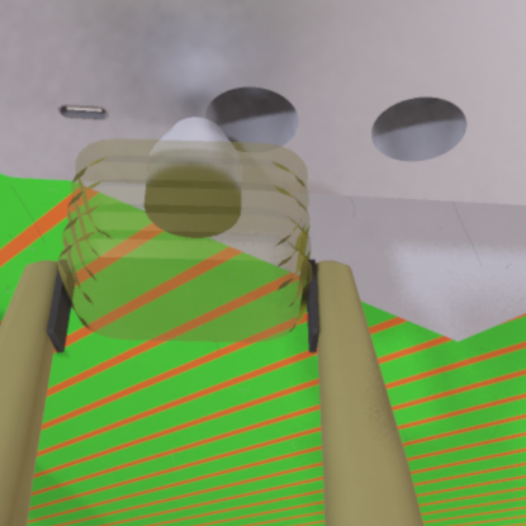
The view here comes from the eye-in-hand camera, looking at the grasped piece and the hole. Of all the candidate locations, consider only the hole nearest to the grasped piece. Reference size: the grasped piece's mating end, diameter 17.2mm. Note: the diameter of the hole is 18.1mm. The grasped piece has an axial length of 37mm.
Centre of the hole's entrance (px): (251, 121)
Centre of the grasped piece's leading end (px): (197, 137)
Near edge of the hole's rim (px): (256, 87)
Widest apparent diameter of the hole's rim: 94 px
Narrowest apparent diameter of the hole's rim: 65 px
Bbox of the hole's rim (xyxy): [205, 86, 298, 152]
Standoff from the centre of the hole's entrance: 4.1 mm
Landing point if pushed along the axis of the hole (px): (198, 120)
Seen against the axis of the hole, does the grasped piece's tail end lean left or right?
Right
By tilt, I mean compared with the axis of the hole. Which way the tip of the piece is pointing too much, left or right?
It points too much to the left.
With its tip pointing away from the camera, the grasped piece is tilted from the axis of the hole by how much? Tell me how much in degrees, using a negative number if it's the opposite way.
3.6
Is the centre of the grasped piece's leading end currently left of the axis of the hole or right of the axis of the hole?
Left
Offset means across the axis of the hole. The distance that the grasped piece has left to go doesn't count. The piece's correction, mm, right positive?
10.1 mm
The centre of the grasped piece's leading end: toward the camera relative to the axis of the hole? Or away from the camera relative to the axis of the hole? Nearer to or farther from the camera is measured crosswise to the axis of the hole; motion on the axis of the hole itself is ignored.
Away
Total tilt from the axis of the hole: 4.0 degrees
